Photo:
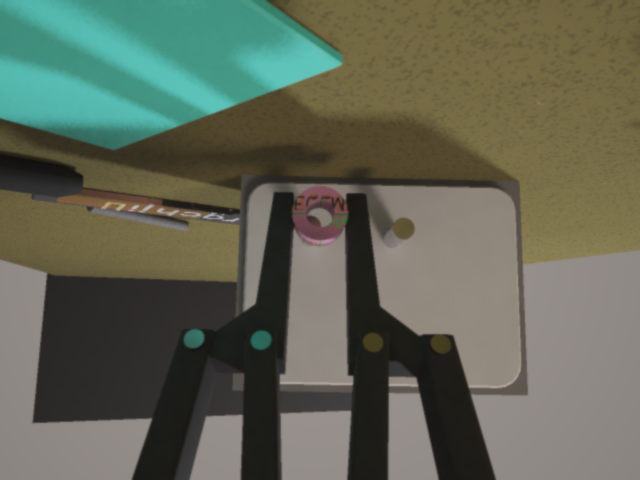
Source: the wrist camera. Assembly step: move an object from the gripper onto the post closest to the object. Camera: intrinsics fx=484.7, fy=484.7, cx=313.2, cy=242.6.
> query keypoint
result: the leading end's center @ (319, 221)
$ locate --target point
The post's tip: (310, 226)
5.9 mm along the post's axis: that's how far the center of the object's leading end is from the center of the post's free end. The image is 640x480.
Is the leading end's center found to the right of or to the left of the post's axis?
right
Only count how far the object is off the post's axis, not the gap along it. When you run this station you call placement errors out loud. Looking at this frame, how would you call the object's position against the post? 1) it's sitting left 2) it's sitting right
2
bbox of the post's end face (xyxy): [299, 215, 321, 237]
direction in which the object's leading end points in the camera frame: [-0.01, 0.14, 0.99]
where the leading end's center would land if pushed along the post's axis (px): (318, 224)
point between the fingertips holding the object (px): (319, 203)
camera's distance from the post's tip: 14.8 cm
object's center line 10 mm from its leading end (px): (319, 214)
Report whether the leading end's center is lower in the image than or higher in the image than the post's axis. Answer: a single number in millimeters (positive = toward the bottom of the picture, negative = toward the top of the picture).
-0.5
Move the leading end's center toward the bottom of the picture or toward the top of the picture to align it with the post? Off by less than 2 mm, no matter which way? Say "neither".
neither
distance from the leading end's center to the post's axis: 2.6 mm
